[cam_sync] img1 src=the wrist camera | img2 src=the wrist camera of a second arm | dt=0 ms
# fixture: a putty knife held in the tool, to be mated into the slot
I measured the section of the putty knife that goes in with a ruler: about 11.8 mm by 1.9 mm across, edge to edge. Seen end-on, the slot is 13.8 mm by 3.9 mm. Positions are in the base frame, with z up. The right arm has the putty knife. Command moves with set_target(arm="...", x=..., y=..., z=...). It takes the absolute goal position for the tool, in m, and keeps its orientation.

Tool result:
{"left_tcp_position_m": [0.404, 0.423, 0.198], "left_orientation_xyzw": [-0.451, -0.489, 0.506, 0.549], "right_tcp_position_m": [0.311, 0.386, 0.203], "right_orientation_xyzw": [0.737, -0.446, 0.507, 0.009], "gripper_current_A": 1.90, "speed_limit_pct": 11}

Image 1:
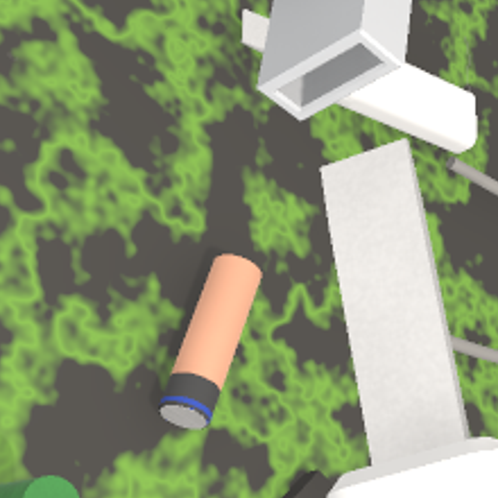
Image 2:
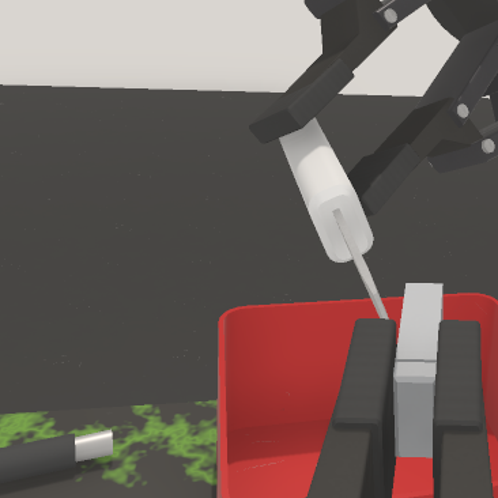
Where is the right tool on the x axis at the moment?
0.311
